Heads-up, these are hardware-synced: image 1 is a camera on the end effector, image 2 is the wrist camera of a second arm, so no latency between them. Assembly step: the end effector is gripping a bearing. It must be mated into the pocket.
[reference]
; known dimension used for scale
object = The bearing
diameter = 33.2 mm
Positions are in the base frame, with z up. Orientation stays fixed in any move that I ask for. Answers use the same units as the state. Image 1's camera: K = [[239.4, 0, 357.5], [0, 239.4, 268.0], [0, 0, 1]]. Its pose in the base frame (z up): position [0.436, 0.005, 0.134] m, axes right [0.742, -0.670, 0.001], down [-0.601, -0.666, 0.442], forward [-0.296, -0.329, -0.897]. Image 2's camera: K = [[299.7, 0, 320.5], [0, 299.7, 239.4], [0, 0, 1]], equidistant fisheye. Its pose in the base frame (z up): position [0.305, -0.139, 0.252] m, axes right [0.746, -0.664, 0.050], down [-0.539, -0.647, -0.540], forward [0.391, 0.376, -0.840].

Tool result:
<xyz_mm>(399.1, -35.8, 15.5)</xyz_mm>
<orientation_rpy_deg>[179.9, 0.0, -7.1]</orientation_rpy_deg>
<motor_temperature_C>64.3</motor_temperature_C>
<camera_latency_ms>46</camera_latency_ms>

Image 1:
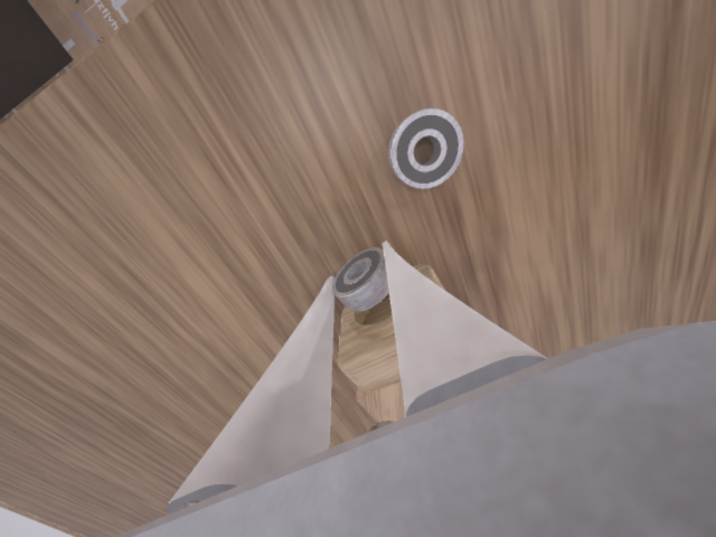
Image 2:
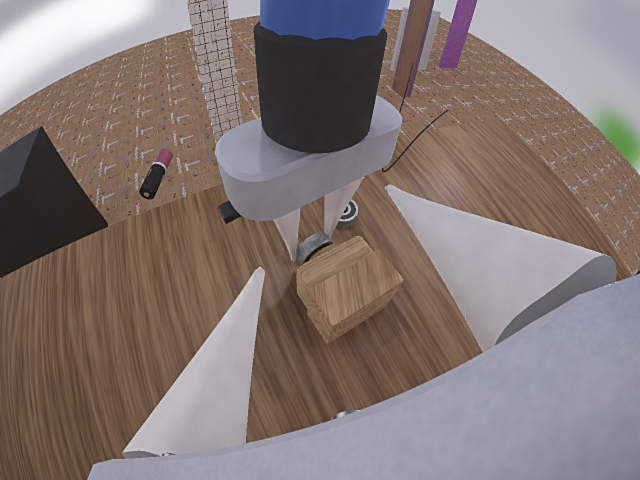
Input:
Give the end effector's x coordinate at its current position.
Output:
399.1
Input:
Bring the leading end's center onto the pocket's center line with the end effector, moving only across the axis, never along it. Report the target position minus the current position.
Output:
(0.7, -0.1, 2.9)
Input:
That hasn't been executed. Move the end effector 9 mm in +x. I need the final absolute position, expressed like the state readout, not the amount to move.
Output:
(408.1, -35.8, 15.5)
